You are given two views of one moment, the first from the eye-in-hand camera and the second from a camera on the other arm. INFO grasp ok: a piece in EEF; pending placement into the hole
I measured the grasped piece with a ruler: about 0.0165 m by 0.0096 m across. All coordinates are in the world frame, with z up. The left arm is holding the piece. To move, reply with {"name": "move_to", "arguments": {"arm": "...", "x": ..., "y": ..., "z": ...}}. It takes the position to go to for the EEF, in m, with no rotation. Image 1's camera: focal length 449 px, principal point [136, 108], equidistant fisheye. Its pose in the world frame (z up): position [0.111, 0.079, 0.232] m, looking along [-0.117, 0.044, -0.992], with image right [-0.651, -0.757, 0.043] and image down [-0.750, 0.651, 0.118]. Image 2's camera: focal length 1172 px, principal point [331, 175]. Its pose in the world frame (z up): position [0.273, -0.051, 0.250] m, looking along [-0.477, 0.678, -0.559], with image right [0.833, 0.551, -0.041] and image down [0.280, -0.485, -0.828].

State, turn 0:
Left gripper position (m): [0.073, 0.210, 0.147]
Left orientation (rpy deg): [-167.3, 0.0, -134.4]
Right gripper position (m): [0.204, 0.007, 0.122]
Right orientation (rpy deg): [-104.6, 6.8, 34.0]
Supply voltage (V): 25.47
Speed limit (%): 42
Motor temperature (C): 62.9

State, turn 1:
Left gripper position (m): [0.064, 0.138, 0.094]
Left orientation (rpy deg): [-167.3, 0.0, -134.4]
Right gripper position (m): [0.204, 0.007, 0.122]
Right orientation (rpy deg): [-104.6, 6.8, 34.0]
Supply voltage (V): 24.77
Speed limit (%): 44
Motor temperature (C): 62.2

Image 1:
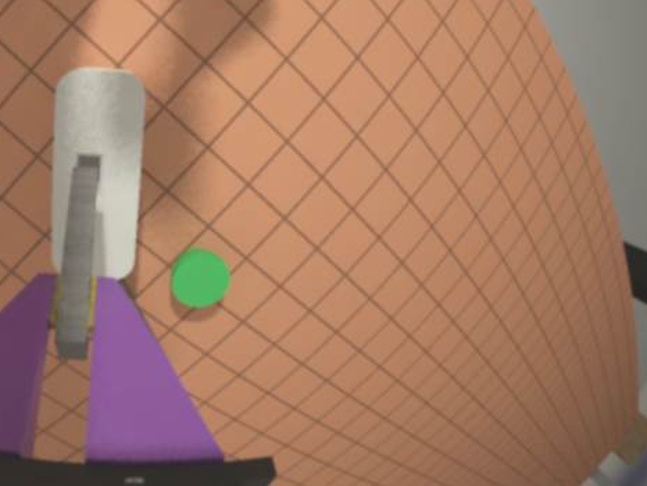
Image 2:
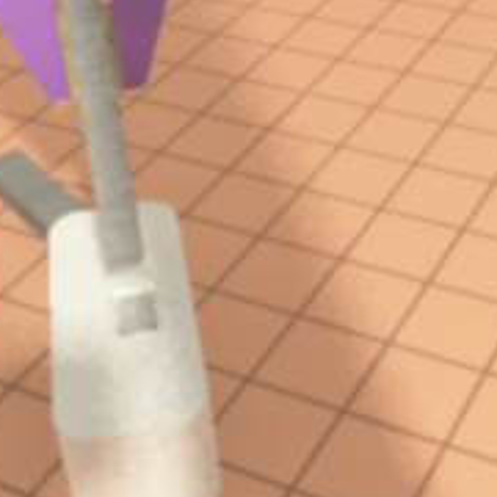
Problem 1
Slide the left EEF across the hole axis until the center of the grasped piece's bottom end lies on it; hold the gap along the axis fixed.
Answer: {"name": "move_to", "arguments": {"arm": "left", "x": 0.061, "y": 0.141, "z": 0.094}}
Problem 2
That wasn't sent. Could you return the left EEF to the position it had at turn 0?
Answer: {"name": "move_to", "arguments": {"arm": "left", "x": 0.073, "y": 0.210, "z": 0.147}}
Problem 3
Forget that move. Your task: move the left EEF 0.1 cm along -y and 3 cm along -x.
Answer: {"name": "move_to", "arguments": {"arm": "left", "x": 0.034, "y": 0.137, "z": 0.094}}
